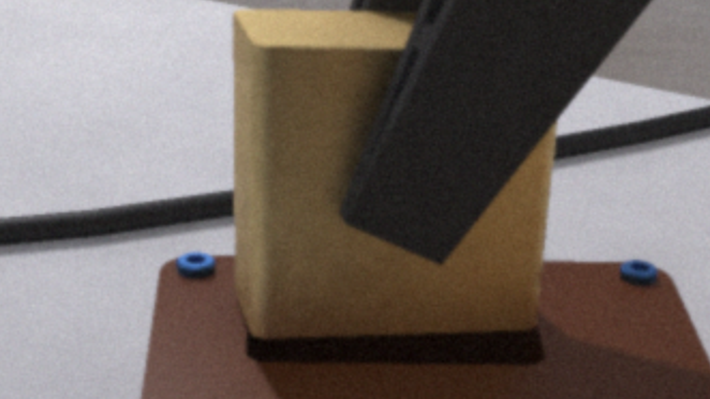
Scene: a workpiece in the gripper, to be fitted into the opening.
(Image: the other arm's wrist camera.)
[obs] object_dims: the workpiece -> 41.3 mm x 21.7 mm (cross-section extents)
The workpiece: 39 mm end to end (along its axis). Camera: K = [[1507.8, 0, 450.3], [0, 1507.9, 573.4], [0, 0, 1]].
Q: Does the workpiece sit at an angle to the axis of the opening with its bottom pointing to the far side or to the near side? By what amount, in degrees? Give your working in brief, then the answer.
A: Bottom at [384, 306]
30 mm back along its center line: [393, 97]
If it were straight, that would be at [391, 103]
The difference has a component of 7.6 px to the far side
At about 2.6 px/mm, that's 7.6 / 2.6 = 2.9 mm
Its tail end leans asin(2.9 / 30) = 6° that way, so its bottom points to the near side
=> Near side, 6 deg

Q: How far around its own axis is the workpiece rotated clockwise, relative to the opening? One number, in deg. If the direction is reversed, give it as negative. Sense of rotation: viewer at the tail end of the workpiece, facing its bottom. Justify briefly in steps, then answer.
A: Across its bottom, its midline runs from [241, 310] to [519, 302]
Matched to the opening, that would run from [240, 302] to [524, 310]
So it's rolled about 9° counterclockwise
=> -9

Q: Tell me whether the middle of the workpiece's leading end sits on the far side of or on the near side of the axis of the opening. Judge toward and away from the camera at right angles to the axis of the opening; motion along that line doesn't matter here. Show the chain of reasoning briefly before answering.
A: Bottom at [384, 306], opening at [393, 325]
Gap along the axis ≈ 1.6 mm
Pushed straight in, it lands at [383, 316]
Its miss has a component of 8.5 px to the far side
Scale that way ≈ 3.2 px/mm
Offset = 8.5 / 3.2 = 2.7 mm
=> Far side
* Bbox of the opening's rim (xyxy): [245, 288, 548, 365]
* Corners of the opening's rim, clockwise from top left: [248, 288], [527, 292], [548, 365], [245, 362]
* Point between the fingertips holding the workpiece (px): [371, 202]
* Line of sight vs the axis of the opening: 62 deg
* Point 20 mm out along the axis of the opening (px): [399, 194]
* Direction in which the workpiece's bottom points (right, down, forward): [-0.07, 0.85, 0.52]
